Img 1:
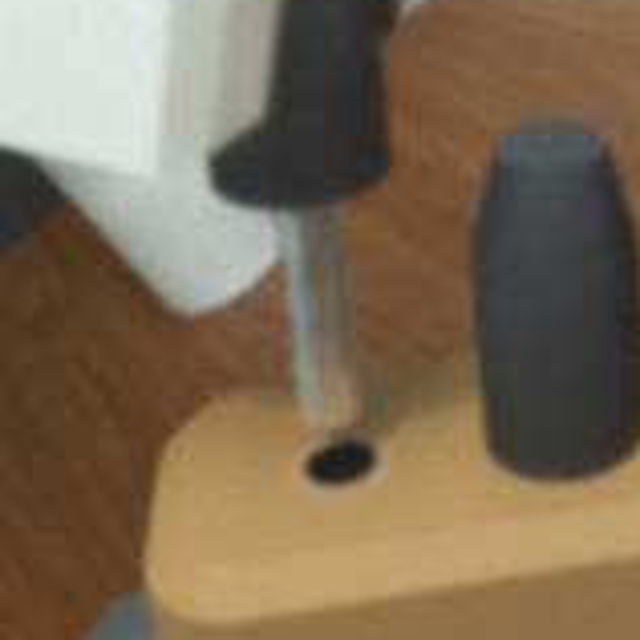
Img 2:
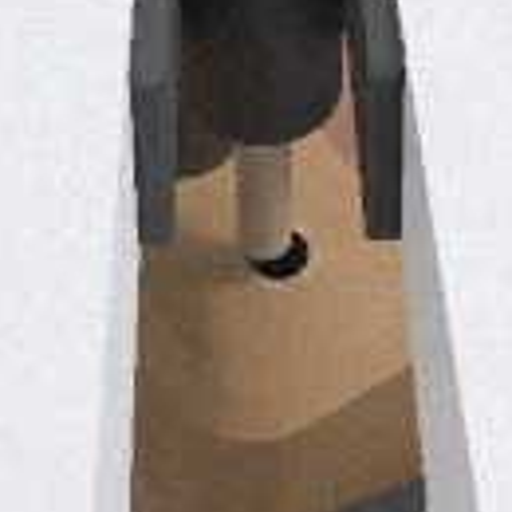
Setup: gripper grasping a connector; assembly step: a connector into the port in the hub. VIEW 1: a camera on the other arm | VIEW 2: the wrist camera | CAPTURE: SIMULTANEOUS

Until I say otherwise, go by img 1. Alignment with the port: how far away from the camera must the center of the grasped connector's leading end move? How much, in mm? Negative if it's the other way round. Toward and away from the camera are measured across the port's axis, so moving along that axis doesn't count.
-1.3
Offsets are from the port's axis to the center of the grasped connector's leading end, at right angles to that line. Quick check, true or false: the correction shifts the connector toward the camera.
True
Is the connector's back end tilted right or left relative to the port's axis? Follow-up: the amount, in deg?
0 degrees
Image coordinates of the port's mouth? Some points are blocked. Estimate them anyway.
(341, 464)
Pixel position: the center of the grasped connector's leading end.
(333, 417)
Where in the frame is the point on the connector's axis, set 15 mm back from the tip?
(307, 212)
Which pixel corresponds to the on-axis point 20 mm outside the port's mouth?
(307, 188)
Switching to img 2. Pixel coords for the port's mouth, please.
(278, 253)
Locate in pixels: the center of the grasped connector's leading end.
(264, 242)
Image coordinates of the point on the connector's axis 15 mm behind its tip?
(263, 111)
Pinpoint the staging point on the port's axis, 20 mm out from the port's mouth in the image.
(276, 79)
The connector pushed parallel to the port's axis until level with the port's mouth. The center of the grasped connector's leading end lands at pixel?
(265, 264)
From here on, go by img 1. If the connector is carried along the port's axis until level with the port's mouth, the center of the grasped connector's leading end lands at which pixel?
(337, 452)
